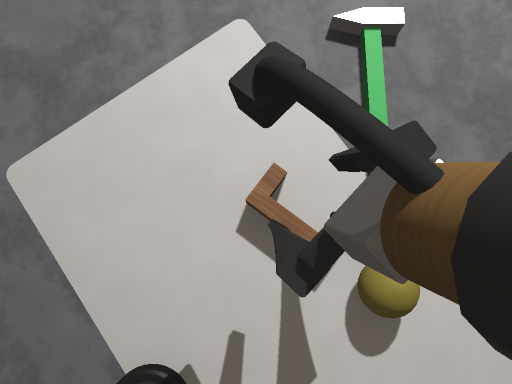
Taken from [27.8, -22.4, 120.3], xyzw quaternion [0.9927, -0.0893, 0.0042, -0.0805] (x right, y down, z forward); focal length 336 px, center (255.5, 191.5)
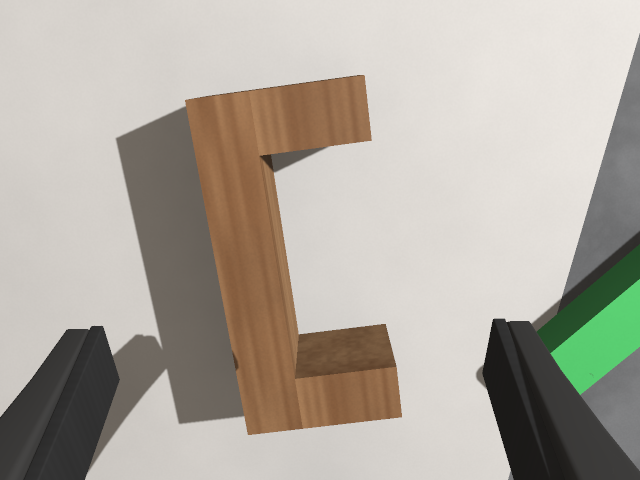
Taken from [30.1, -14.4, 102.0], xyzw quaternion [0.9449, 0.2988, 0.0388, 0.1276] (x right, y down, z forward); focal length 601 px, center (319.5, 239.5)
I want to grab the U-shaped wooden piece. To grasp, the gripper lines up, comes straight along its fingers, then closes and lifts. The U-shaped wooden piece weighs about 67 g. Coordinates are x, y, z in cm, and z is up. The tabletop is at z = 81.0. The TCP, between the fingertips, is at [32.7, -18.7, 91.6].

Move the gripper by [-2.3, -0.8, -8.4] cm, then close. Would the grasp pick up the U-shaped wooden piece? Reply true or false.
true

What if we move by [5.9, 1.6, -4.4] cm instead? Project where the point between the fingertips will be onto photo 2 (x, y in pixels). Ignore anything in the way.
[520, 347]

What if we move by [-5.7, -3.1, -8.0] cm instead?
[102, 217]

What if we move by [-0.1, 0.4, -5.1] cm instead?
[310, 251]

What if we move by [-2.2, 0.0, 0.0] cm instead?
[201, 286]

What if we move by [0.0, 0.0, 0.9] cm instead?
[297, 372]

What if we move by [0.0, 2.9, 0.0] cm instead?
[390, 228]
